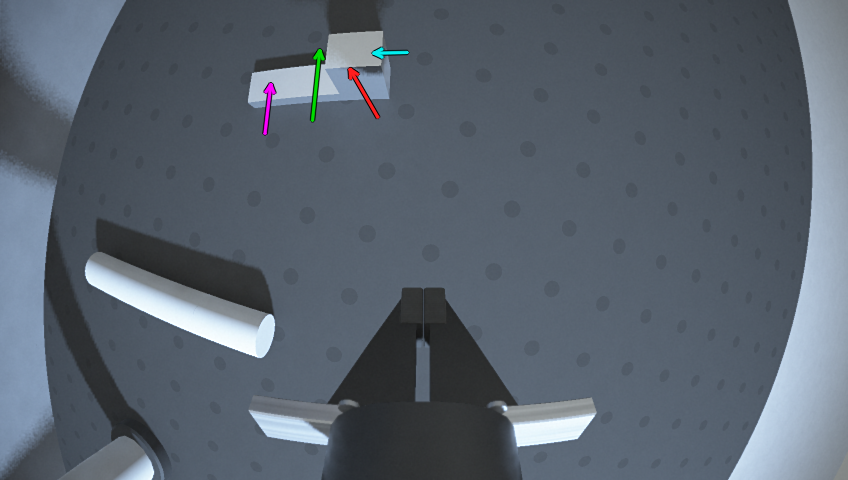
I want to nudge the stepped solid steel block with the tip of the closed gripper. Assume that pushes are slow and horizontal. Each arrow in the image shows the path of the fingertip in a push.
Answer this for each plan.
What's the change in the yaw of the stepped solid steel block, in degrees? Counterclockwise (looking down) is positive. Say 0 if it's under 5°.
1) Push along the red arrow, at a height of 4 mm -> 21
